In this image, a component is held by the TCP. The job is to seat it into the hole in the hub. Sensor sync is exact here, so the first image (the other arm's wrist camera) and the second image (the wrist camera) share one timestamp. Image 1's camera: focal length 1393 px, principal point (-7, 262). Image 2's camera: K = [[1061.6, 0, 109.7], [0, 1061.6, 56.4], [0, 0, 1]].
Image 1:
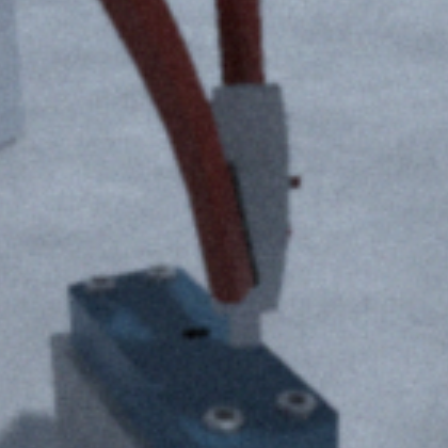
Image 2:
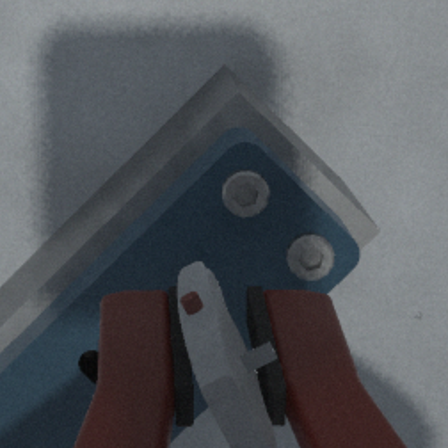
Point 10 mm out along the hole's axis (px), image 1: (194, 279)
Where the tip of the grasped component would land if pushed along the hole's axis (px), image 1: (244, 382)
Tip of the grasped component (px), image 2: (204, 285)
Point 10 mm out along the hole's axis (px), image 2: (92, 400)
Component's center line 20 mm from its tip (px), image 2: (218, 341)
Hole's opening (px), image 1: (196, 332)
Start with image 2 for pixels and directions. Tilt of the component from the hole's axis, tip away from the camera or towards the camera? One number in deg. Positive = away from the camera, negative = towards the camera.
2
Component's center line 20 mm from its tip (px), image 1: (245, 226)
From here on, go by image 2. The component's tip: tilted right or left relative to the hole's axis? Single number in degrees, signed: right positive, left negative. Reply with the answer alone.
-2
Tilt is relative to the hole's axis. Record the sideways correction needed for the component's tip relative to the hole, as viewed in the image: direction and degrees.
Right, 2°
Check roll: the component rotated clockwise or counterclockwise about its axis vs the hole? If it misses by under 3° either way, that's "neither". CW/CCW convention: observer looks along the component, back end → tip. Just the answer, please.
Clockwise
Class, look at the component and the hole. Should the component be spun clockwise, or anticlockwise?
anticlockwise
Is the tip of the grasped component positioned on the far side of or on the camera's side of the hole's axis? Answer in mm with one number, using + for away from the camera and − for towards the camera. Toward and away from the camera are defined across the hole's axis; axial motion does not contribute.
-14.3
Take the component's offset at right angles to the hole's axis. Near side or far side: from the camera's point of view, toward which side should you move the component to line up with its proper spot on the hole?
Far side
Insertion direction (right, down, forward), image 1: [0.08, 0.92, 0.39]
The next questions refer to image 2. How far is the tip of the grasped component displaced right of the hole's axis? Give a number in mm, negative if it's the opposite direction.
13.6
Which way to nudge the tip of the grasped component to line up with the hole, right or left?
Left
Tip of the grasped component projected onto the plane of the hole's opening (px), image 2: (202, 267)
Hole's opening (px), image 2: (96, 367)
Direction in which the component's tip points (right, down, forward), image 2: [0.02, -0.08, 1.00]
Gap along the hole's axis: 7.2 mm
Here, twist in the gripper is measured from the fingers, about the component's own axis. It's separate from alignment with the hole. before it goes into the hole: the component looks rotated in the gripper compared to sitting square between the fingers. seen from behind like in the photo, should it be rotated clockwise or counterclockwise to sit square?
clockwise
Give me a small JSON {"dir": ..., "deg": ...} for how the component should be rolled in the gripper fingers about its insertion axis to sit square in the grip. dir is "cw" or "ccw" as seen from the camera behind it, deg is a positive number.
{"dir": "cw", "deg": 27}
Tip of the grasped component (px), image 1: (244, 342)
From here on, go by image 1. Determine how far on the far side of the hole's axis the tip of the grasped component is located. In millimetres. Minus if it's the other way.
-18.2
